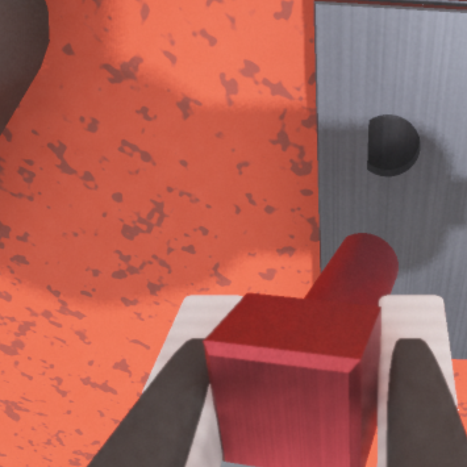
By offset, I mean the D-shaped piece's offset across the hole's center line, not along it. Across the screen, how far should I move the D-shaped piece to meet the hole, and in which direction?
3.4 mm to the right
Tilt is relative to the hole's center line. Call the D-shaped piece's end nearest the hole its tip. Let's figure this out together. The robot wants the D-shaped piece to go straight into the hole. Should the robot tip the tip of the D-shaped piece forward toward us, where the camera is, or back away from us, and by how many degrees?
Forward toward us, 10.7 degrees.
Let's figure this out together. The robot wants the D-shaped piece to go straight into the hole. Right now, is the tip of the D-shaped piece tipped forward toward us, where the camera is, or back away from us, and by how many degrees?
Back away from us, 10.7 degrees.
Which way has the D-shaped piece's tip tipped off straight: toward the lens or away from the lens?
Away from the lens, by 10.7°.
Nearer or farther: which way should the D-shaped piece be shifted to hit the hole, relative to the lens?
Nearer
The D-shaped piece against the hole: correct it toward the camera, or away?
toward the camera
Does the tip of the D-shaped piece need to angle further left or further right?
Further left
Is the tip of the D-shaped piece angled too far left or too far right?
Too far right
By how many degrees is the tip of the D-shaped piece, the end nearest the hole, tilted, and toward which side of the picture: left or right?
10.5° to the right
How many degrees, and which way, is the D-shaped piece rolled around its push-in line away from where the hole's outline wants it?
3.0° counterclockwise.
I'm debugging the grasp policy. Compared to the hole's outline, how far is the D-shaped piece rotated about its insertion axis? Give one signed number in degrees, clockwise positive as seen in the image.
-3.0°
